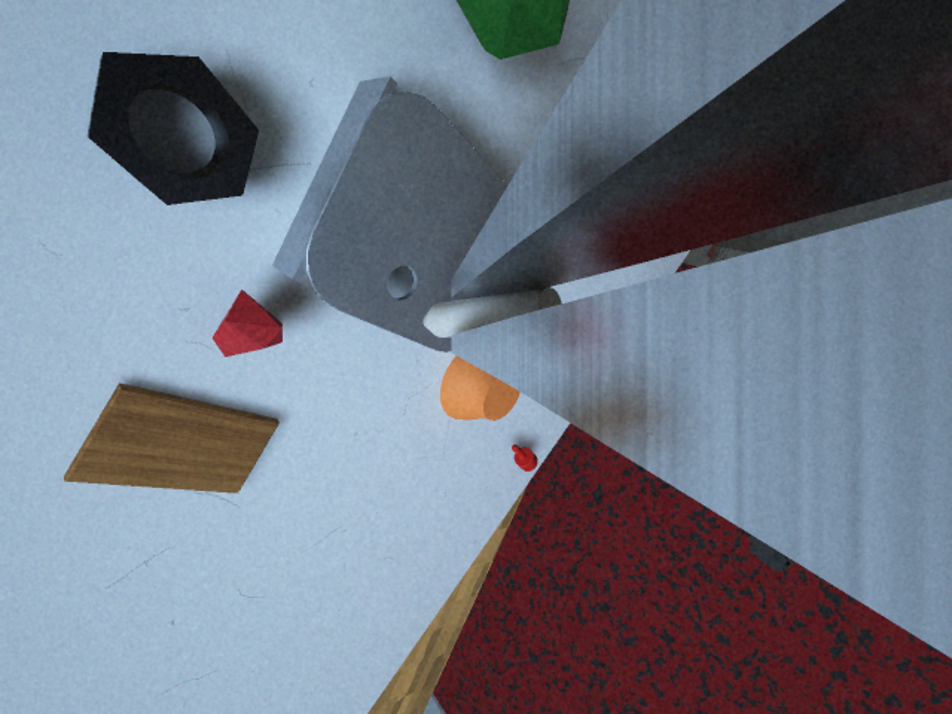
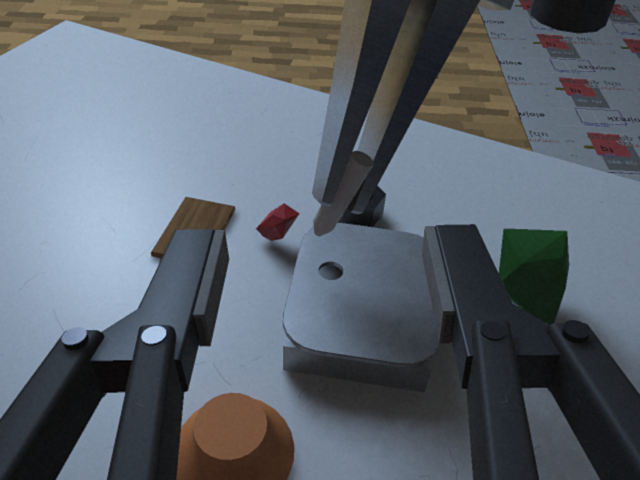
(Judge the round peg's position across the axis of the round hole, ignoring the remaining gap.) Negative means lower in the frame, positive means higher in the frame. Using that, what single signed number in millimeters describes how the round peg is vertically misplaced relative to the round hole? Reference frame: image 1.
-8.4 mm
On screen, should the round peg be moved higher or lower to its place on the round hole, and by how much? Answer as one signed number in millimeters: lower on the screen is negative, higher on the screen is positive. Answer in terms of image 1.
+8.4 mm
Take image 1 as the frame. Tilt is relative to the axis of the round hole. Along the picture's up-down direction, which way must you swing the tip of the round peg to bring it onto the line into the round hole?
Upward
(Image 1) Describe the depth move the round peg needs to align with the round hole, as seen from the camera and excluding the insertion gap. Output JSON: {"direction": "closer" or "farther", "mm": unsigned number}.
{"direction": "farther", "mm": 1.4}
